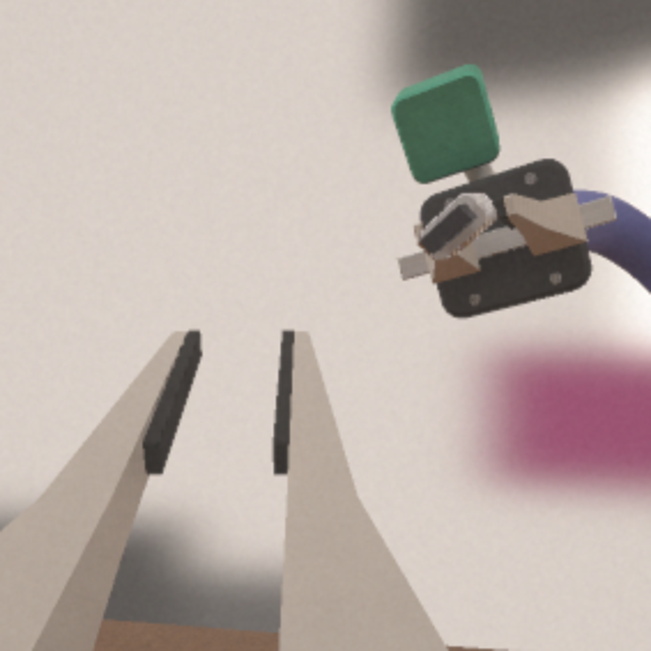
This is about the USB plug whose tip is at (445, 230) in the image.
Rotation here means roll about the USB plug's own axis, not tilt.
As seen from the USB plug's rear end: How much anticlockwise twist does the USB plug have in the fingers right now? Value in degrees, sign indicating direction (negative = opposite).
-25.8
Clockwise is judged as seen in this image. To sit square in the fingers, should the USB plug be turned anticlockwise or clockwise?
Clockwise
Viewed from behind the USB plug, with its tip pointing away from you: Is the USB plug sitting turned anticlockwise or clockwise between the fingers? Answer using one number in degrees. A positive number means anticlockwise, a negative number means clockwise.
-25.8
